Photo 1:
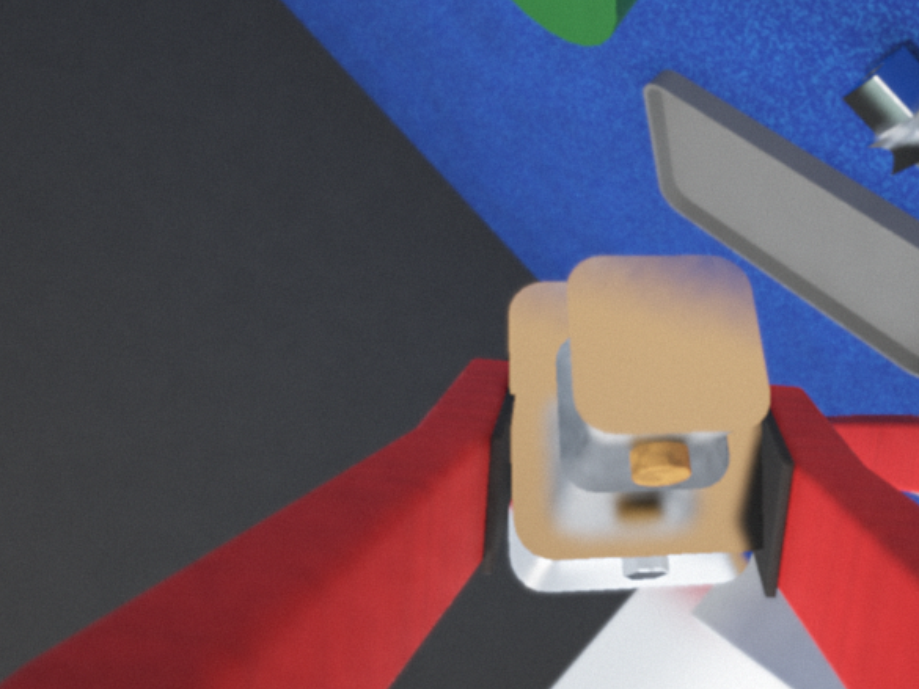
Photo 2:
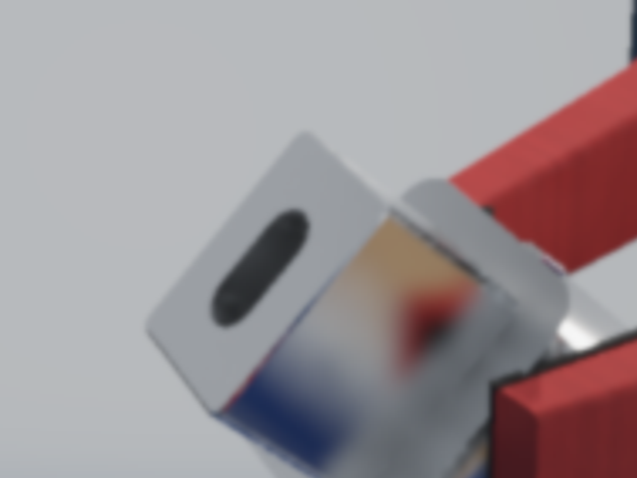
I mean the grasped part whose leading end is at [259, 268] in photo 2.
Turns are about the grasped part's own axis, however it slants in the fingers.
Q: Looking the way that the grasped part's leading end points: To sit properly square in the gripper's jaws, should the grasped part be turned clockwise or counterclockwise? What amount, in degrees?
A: 8° clockwise
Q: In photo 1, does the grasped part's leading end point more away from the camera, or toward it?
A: away
